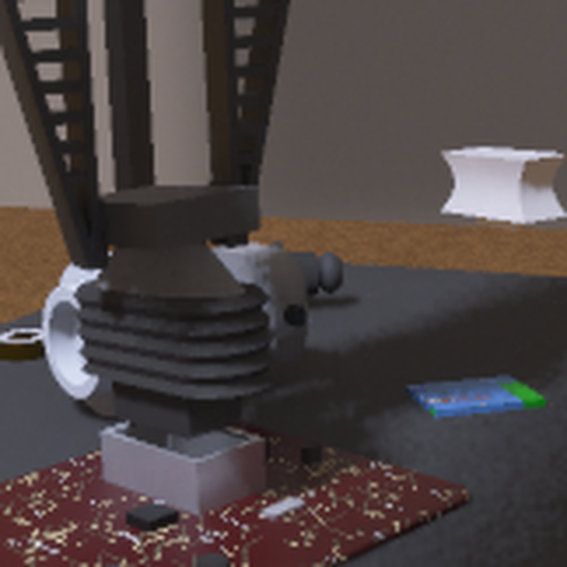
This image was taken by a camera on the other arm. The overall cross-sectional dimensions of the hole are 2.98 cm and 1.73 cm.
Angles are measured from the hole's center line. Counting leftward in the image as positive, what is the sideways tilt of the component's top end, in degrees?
2°
